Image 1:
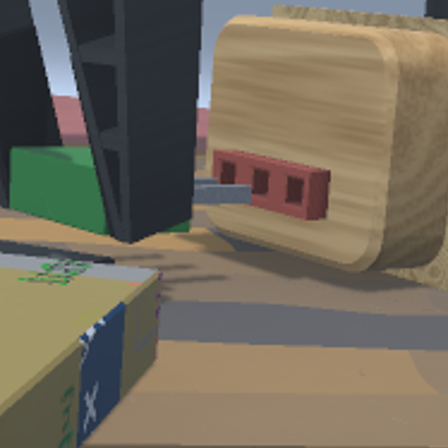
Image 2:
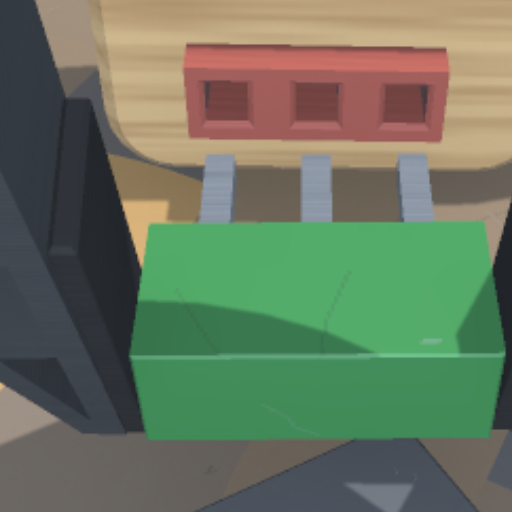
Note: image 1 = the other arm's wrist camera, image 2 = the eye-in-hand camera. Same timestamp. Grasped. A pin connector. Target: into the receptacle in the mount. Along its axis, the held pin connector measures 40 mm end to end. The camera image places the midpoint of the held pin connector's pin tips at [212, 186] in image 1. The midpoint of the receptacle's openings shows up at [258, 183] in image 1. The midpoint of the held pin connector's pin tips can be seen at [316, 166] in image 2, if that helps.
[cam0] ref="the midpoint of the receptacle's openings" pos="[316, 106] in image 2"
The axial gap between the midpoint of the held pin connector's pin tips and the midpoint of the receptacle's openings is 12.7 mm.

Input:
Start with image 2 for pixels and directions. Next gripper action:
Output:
It's lined up and straight, so push it straight in.
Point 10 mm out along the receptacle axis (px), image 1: [222, 184]
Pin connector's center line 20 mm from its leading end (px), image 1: [136, 188]
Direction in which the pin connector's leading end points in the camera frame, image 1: [0.77, -0.06, 0.64]
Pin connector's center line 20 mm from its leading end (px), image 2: [317, 272]
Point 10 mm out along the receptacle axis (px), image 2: [316, 150]
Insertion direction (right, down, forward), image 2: [-0.01, -0.77, 0.64]
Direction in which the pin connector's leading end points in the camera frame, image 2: [-0.01, -0.77, 0.64]
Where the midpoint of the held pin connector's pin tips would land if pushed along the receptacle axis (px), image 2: [316, 108]
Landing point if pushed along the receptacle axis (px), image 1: [257, 185]
